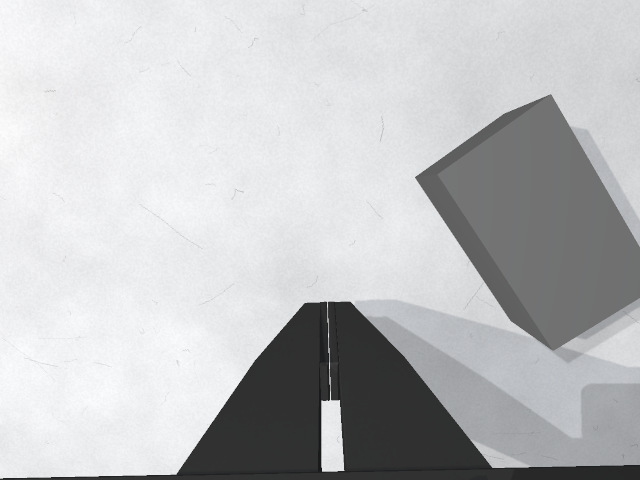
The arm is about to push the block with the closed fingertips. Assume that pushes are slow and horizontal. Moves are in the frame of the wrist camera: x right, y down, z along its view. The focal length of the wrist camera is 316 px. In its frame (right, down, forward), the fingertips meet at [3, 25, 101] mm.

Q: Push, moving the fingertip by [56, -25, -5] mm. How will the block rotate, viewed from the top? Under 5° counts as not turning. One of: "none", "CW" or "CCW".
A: none
